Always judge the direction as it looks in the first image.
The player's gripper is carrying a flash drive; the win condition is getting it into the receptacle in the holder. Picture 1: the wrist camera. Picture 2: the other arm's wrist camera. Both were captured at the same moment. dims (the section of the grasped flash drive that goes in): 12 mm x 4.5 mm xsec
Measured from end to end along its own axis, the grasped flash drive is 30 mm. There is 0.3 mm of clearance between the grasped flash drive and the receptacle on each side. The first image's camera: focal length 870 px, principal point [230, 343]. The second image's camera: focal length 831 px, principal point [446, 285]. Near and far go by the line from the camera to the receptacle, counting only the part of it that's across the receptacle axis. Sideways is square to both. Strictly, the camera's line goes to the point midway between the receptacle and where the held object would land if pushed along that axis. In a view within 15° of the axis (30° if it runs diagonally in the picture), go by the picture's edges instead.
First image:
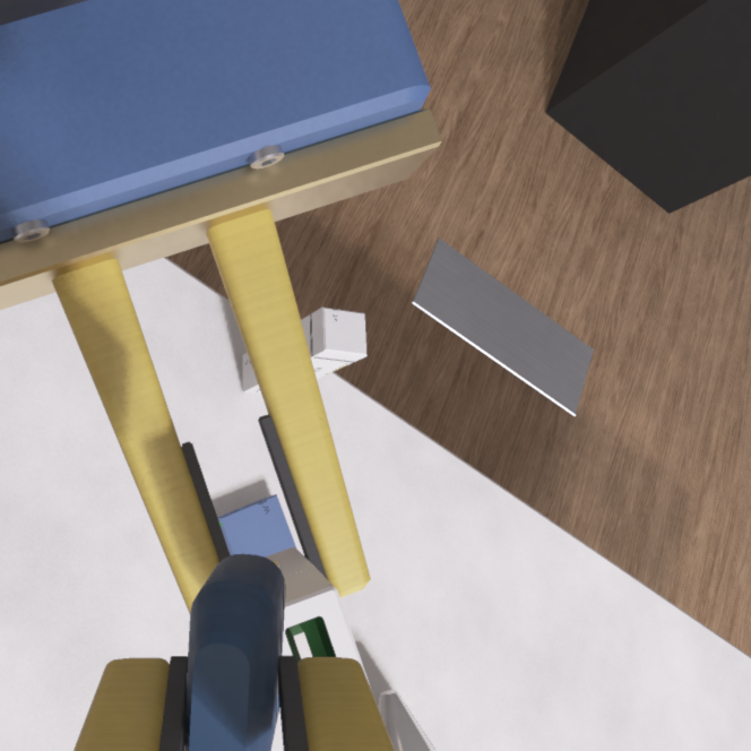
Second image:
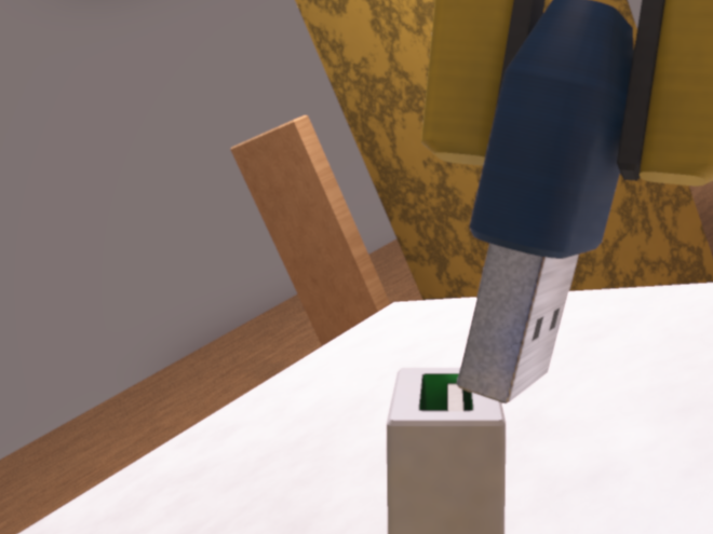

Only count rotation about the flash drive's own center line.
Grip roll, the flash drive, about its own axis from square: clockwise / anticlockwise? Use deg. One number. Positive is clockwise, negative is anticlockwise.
3
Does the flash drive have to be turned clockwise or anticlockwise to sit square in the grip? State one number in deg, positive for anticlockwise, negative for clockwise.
3
